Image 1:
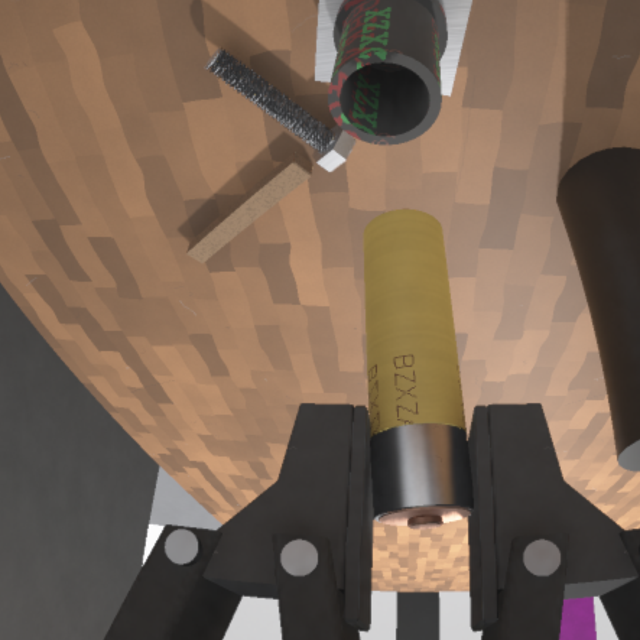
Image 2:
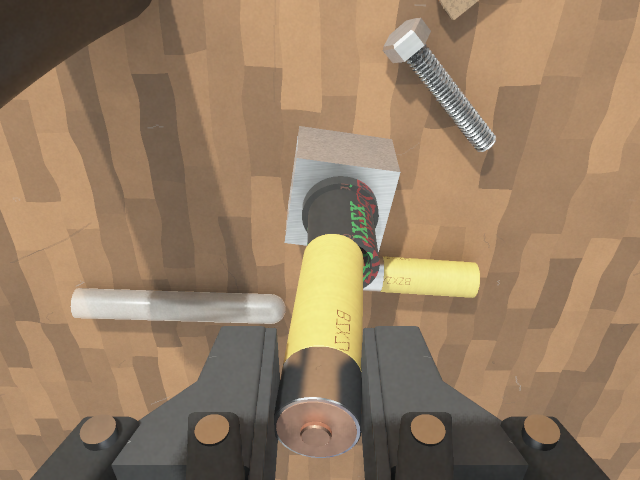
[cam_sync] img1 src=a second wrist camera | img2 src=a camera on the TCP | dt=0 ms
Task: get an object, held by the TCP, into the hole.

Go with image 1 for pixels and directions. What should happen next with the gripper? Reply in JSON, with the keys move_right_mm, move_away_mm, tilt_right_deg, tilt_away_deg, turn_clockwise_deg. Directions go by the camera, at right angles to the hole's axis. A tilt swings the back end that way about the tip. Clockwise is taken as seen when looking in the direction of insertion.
{"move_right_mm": -4.6, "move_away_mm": -16.2, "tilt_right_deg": -5, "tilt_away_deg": -4, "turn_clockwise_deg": 0}
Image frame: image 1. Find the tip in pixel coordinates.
[403, 233]
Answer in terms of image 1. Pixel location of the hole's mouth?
[384, 101]
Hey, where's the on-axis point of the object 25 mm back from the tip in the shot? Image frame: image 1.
[412, 359]
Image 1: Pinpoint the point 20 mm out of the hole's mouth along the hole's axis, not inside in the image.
[378, 172]
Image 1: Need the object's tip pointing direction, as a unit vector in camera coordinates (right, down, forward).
[-0.08, -0.84, 0.54]
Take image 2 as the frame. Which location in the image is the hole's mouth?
[343, 266]
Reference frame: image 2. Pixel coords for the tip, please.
[333, 258]
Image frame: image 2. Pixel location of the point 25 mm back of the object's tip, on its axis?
[326, 327]
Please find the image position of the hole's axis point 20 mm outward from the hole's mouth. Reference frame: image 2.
[345, 315]
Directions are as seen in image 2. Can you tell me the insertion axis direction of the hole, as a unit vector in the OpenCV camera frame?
[0.00, -0.58, 0.81]
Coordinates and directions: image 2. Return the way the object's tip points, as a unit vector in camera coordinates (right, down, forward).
[0.08, -0.52, 0.85]
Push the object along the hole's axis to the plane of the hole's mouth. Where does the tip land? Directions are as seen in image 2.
[331, 217]
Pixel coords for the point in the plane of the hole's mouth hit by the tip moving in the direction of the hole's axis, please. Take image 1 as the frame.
[404, 168]
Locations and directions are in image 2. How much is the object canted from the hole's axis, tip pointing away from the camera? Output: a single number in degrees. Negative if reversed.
4.8
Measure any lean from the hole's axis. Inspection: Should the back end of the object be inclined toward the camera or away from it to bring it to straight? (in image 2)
The back end should be inclined 4.8° away from the camera.
